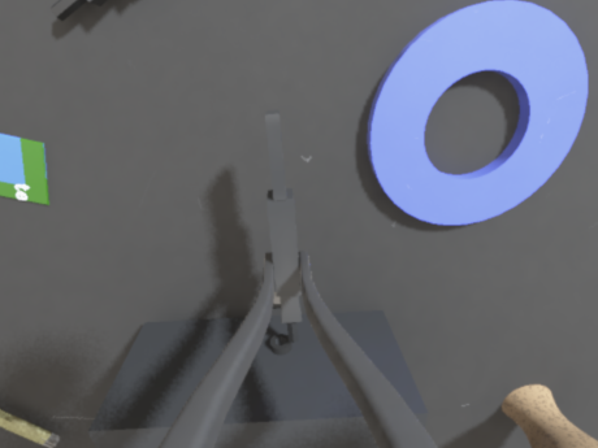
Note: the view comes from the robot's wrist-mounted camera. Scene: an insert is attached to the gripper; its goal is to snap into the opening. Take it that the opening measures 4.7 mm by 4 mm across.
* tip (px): [293, 339]
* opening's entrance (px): [280, 341]
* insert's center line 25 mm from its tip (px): [288, 280]
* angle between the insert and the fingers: 90°

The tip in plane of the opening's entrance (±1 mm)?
no
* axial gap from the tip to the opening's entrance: 2.9 mm
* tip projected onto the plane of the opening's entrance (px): [293, 345]

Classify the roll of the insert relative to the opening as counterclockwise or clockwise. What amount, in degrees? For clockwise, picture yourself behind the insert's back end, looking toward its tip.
Can't tell exactly from this view: somewhere between 26° clockwise and 13° counterclockwise. I'd look again from closer, or from another side.

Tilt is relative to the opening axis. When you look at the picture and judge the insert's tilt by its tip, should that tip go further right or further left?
The tip should go further left.

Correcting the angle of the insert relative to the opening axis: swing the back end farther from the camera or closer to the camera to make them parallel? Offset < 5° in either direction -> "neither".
neither

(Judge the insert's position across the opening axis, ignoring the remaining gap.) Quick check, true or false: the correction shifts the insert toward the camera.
False

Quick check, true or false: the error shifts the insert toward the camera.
True
